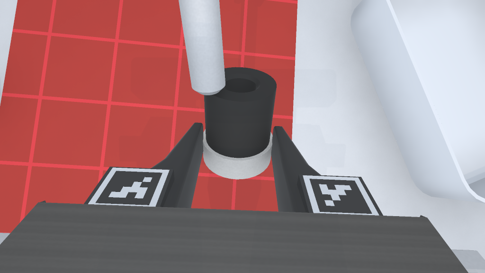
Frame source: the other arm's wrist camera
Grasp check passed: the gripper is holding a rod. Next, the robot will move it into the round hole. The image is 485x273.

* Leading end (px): (209, 90)
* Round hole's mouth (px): (240, 82)
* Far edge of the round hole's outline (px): (239, 75)
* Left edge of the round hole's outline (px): (223, 82)
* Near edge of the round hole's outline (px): (240, 90)
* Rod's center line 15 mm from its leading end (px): (204, 48)
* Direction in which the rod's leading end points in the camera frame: [0.03, 0.81, 0.59]
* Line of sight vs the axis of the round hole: 63°
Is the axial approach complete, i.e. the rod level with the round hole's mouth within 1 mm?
Yes
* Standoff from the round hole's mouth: 0.7 mm
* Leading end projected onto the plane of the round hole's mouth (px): (209, 91)
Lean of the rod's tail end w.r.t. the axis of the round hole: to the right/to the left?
Left
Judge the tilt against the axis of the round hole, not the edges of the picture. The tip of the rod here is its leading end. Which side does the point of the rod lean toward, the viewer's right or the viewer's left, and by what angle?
The viewer's right, 4°
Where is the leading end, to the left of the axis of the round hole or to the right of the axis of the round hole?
Left
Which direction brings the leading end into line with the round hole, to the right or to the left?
Right
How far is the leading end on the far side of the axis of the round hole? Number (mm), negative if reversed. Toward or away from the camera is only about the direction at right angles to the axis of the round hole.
-7.4
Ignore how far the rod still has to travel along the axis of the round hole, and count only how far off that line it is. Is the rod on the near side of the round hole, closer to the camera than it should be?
Yes
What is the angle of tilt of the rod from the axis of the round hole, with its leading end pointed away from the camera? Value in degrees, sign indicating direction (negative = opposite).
-2
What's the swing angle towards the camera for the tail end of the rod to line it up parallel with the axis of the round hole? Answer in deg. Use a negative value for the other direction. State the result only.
2
